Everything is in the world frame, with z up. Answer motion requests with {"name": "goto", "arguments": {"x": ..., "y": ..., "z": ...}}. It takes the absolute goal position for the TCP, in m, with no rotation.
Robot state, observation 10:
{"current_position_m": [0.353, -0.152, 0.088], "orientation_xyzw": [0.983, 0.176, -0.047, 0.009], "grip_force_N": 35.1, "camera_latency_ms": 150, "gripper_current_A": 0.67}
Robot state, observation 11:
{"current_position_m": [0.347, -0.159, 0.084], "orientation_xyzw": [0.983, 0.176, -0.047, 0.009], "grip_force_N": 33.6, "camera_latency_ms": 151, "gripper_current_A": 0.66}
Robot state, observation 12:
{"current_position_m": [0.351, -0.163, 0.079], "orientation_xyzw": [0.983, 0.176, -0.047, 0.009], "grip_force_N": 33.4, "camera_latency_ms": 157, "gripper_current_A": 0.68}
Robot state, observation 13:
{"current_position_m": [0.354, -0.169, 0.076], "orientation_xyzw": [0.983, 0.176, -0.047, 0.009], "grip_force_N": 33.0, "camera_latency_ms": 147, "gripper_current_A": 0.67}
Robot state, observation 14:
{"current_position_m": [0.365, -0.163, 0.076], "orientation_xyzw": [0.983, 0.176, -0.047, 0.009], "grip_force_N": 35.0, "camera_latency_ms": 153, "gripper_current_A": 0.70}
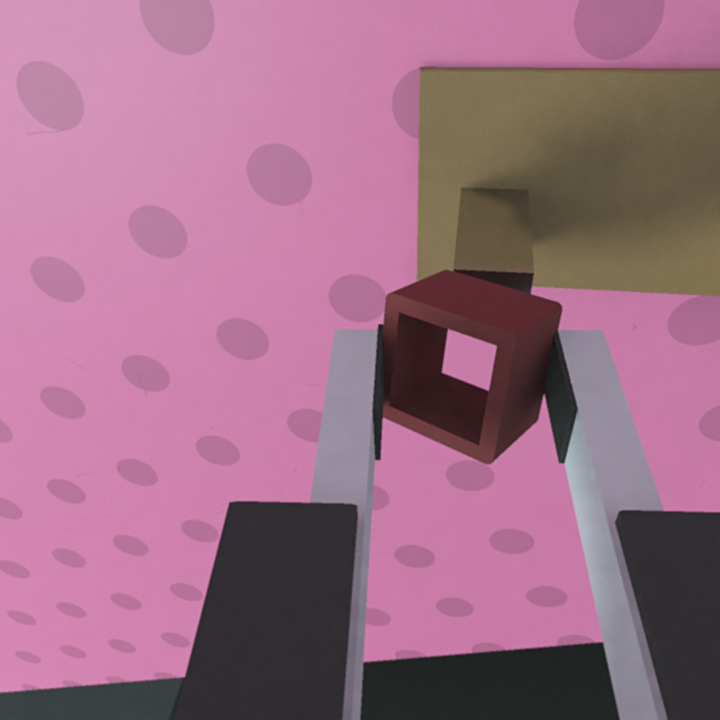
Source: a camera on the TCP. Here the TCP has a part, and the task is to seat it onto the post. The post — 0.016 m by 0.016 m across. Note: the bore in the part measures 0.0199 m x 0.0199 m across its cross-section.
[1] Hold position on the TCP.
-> {"name": "goto", "arguments": {"x": 0.365, "y": -0.163, "z": 0.076}}
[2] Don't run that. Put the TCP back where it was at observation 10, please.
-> {"name": "goto", "arguments": {"x": 0.353, "y": -0.152, "z": 0.088}}
